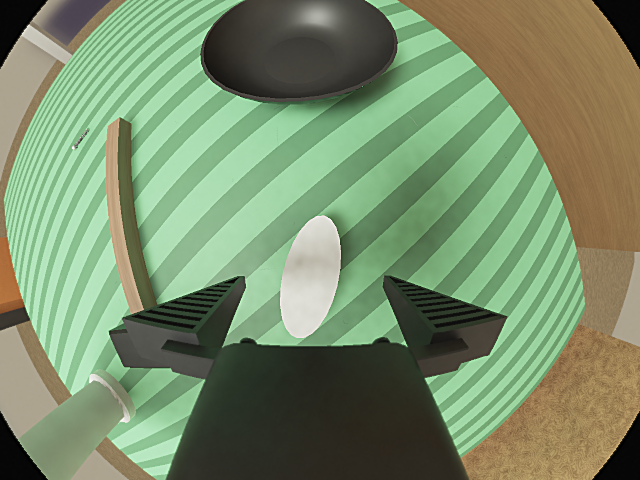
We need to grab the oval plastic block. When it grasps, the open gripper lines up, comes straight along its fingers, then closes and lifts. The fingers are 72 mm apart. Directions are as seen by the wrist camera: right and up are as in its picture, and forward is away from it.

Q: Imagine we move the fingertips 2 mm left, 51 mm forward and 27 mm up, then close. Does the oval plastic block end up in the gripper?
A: Yes

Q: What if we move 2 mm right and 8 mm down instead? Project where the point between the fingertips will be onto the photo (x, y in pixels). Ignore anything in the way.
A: [317, 297]

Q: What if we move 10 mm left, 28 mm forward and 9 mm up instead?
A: [299, 260]

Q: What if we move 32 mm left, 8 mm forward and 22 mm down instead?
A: [258, 316]

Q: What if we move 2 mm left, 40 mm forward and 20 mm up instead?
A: [312, 242]

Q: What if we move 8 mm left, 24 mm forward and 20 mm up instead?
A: [302, 242]

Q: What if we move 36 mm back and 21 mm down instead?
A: [312, 355]

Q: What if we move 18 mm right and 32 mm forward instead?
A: [343, 273]
